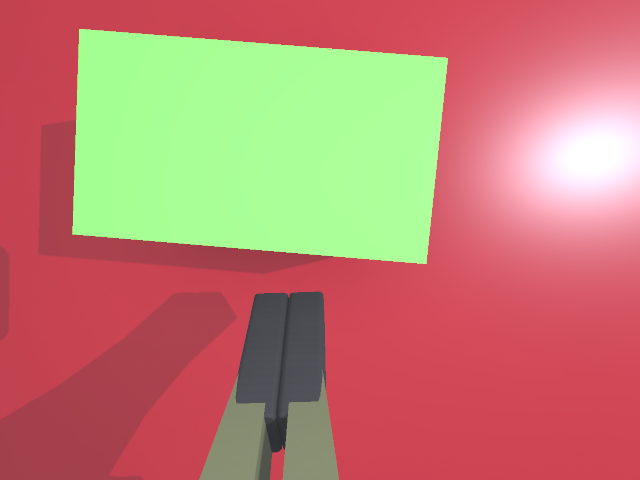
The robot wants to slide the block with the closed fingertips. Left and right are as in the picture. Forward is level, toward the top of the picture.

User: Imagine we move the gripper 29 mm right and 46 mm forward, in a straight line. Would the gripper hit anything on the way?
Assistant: Yes.
